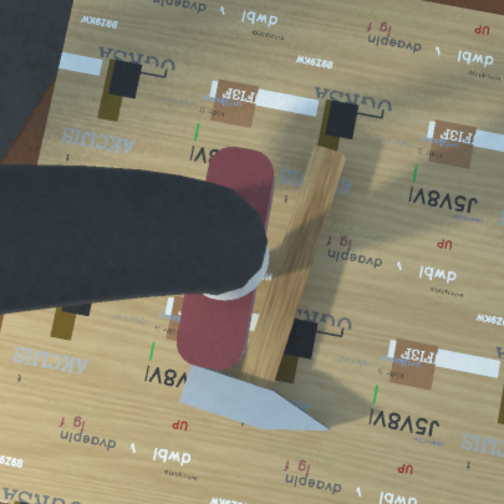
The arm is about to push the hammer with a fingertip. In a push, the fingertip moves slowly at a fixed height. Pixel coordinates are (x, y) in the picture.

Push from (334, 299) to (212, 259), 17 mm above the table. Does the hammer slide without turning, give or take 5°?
No.

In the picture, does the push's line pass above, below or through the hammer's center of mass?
Above it

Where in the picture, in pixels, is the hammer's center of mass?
(249, 387)
